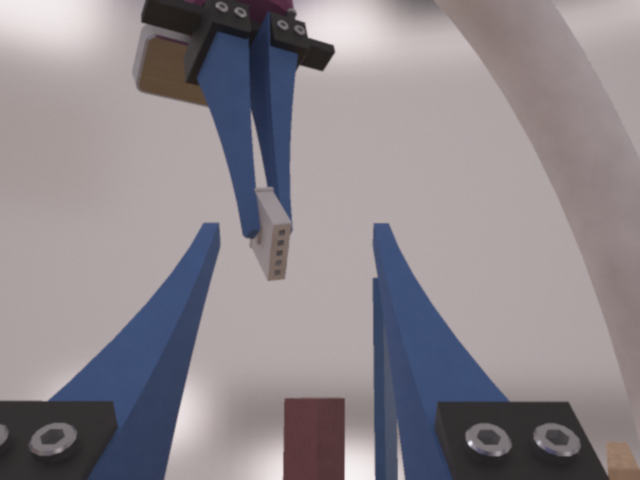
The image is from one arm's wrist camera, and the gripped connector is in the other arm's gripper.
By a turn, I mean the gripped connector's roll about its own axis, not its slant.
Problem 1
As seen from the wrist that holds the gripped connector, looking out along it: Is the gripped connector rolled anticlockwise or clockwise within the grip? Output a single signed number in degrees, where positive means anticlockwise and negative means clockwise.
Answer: -13

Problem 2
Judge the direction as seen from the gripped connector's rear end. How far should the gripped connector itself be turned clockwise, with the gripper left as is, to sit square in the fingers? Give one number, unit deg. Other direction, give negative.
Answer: -13

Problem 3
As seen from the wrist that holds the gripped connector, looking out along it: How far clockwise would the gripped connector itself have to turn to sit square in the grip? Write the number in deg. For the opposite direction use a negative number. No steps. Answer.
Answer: -13

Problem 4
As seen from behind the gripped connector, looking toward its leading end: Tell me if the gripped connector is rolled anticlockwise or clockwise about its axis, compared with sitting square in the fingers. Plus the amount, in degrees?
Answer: clockwise, 13°
